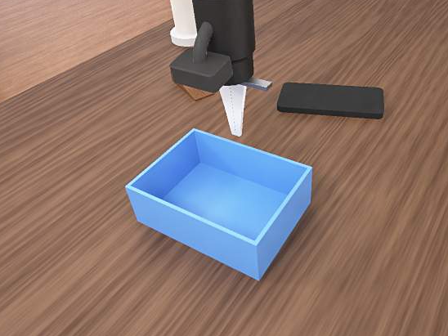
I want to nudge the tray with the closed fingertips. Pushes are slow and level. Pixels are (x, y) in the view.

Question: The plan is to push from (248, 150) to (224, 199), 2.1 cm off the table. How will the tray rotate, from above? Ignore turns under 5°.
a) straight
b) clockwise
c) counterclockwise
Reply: a
